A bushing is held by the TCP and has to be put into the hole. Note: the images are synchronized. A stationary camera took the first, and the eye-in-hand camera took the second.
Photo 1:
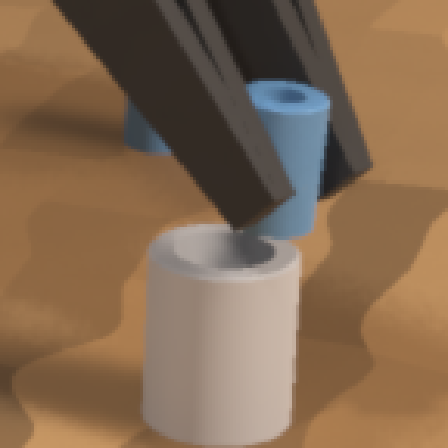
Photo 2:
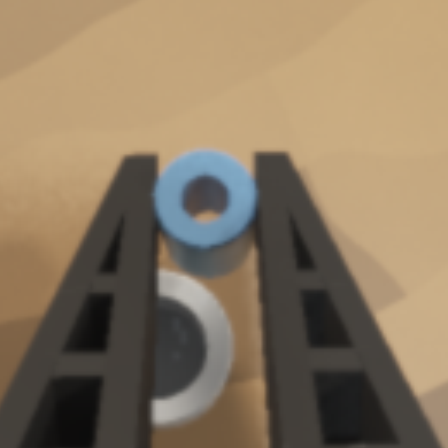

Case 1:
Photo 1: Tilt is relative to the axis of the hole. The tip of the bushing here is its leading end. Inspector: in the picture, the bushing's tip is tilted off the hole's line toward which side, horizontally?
Left
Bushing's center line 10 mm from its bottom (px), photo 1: (280, 132)
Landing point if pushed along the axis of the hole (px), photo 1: (265, 291)
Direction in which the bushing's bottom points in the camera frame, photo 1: [-0.09, 0.91, 0.40]

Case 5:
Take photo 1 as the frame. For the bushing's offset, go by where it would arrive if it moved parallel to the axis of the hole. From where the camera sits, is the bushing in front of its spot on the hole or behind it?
in front

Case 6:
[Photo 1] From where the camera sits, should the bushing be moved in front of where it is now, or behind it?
behind
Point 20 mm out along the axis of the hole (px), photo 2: (147, 328)
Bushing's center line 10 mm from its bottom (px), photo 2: (206, 209)
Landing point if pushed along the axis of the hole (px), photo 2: (208, 246)
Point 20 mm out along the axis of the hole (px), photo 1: (233, 74)
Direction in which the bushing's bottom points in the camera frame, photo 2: [0.00, 0.25, 0.97]
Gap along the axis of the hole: 7.8 mm
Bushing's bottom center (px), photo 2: (209, 233)

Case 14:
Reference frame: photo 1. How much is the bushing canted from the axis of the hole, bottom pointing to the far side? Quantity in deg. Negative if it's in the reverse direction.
0

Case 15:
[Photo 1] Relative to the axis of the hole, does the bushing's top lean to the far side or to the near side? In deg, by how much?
0°
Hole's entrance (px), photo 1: (224, 249)
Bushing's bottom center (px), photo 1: (269, 222)
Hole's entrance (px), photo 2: (155, 347)

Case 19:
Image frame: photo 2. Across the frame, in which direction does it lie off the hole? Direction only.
right

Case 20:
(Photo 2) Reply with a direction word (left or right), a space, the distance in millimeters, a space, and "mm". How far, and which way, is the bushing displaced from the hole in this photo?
right 5.6 mm

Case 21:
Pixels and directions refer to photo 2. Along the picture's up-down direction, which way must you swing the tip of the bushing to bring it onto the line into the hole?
Upward

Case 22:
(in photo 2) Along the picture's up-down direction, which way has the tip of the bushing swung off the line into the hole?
Downward
